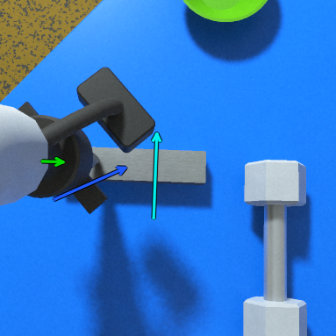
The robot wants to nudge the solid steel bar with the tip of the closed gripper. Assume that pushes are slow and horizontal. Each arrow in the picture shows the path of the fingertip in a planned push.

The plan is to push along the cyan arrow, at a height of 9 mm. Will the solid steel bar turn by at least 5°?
Yes.
